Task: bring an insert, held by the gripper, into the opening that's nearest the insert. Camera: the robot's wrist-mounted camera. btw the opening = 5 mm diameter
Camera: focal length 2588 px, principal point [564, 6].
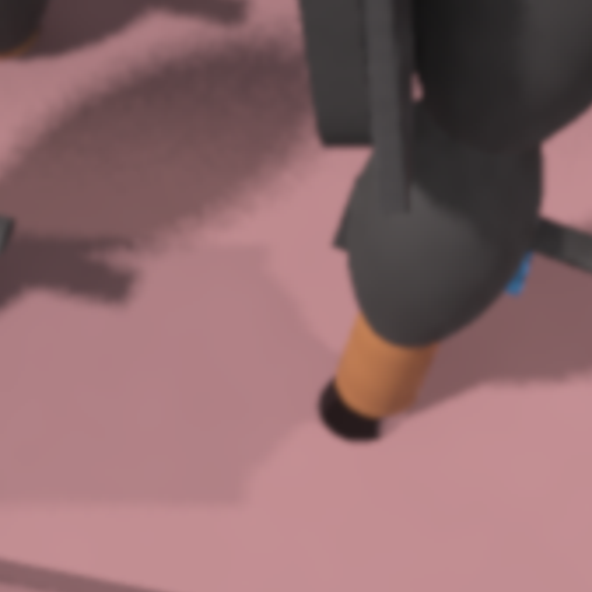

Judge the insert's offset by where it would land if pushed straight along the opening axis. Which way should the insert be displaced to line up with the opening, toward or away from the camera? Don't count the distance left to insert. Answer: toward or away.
toward
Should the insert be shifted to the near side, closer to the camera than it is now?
Yes
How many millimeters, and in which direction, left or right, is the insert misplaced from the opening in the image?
1 mm, right
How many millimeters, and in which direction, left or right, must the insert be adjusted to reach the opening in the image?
1 mm, left
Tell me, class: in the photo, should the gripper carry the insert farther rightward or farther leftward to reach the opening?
It should carry it farther leftward.
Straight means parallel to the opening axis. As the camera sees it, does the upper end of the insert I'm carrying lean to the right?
Yes
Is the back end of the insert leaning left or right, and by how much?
Right, 17°
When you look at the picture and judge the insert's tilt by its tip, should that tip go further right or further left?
The tip should go further right.
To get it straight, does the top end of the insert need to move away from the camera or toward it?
Toward
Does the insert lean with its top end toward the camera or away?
away
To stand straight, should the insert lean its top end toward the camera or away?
toward
